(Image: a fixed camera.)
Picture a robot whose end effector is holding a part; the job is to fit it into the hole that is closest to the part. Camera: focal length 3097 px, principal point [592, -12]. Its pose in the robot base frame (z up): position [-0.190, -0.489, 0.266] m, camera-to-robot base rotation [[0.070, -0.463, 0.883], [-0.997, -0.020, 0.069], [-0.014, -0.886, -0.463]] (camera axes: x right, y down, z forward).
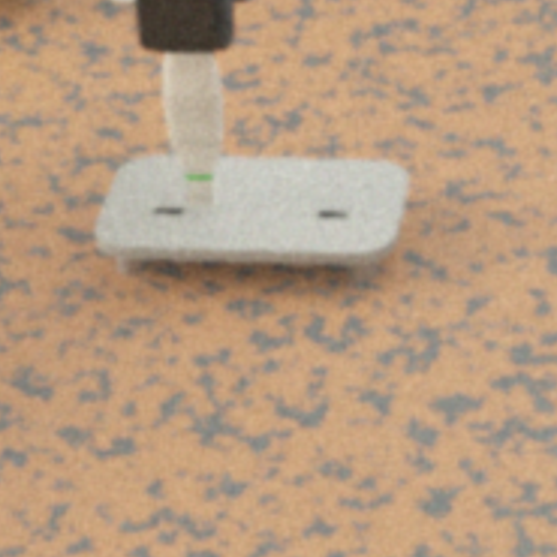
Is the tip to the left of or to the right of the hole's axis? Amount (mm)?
5 mm right
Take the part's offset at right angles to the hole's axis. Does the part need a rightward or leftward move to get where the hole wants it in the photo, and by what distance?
Leftward, 5 mm
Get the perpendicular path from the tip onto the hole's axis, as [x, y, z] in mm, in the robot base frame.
[-2.1, 5.1, 0.0]
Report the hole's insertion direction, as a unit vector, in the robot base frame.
[0.00, 0.00, -1.00]
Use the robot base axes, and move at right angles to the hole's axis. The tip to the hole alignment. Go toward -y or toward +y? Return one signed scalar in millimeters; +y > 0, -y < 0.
5
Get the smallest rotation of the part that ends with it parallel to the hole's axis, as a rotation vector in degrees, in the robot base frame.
[0, 0, 0]
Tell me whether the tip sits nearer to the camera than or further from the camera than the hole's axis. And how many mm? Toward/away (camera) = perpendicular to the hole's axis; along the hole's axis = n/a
1 mm further
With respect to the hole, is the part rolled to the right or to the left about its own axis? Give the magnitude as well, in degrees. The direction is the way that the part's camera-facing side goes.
Hard to tell from this view: probably between 37.0° left and 12.0° right. I'd look again from closer, or from another side.
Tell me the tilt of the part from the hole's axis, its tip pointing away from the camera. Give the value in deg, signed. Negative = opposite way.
0.0
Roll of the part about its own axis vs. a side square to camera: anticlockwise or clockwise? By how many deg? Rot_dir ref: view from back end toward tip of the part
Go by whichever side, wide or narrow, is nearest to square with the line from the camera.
Hard to tell from this view: probably between 30.0° clockwise and 20.0° anticlockwise. A closer look or another angle would help.
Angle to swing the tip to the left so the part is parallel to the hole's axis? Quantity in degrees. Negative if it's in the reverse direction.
0.0
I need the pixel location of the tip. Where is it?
[202, 204]
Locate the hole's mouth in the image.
[168, 210]
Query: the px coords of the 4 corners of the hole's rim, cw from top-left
[154, 206], [185, 207], [182, 214], [151, 214]
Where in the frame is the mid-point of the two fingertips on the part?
[197, 16]
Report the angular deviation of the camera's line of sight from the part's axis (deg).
58.8
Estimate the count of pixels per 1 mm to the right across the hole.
6.3
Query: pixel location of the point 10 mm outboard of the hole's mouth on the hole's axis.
[163, 156]
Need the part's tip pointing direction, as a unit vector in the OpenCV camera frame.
[0.01, 0.89, 0.46]
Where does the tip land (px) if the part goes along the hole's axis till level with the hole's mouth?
[202, 204]
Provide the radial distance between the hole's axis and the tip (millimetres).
5
